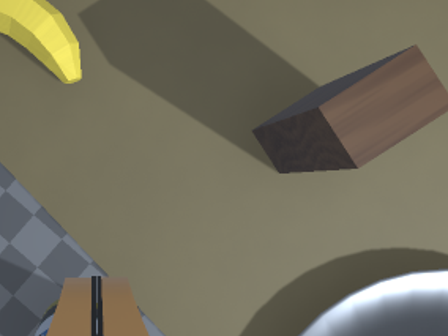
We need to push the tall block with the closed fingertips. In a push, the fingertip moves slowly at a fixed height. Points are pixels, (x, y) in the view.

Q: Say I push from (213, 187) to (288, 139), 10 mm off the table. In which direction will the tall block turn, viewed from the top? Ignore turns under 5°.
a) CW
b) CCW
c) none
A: c
